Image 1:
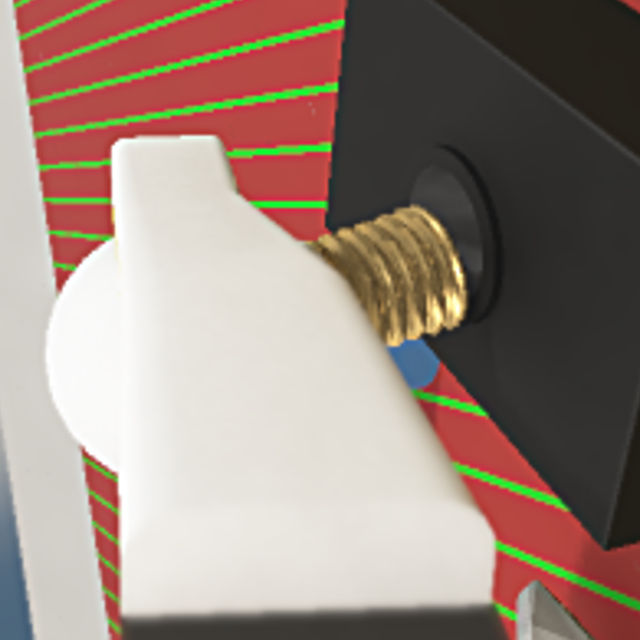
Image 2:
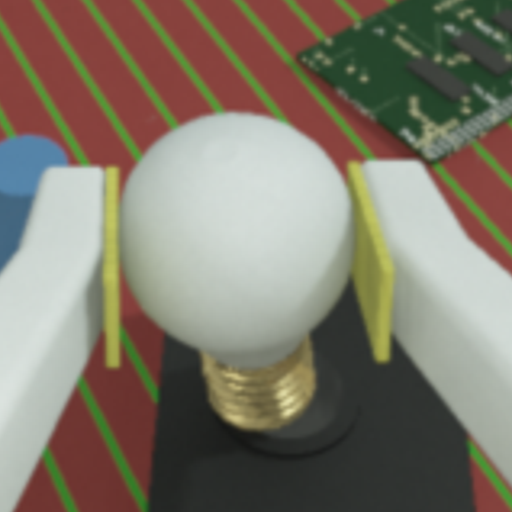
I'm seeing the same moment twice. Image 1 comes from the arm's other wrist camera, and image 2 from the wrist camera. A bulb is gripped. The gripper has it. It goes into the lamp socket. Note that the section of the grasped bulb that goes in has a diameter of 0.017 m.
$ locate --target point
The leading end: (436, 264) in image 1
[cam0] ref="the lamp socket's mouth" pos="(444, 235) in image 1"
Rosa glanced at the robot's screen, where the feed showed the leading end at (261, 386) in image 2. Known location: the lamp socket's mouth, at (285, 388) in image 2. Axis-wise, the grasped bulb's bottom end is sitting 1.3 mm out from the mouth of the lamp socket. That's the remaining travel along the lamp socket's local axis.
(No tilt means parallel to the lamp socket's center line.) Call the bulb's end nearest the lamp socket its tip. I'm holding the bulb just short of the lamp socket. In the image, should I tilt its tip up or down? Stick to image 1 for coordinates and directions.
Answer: Down
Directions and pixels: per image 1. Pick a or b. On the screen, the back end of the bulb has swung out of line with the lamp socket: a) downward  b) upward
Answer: a
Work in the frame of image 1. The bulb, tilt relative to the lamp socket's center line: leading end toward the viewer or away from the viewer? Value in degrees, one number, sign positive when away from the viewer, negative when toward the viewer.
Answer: -3.4
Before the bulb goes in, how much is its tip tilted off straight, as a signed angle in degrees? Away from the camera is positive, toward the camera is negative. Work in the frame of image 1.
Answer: -3.4°
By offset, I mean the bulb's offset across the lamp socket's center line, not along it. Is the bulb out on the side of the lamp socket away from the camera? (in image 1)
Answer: Yes
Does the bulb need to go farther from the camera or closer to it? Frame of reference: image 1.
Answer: Closer to the camera, by 1.5 mm.
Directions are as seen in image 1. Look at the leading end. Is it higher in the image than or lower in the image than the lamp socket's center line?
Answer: Lower
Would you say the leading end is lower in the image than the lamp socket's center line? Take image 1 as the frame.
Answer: Yes
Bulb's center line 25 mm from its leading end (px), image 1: (264, 323)
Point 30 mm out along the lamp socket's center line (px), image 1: (232, 274)
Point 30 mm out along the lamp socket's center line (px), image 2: (296, 262)
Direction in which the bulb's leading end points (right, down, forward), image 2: [0.17, 0.75, 0.64]
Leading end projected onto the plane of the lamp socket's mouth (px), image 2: (261, 391)
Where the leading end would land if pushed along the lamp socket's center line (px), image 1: (444, 262)
